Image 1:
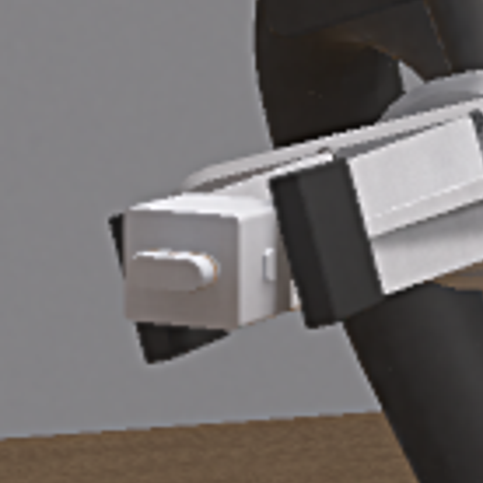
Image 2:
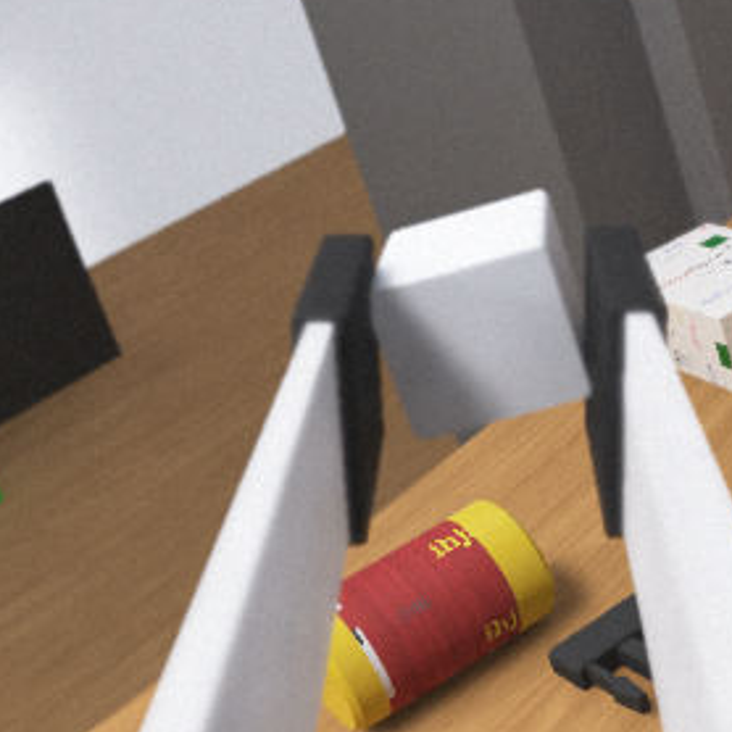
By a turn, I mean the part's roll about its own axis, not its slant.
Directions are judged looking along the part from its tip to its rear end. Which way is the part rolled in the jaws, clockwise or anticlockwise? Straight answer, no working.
Clockwise
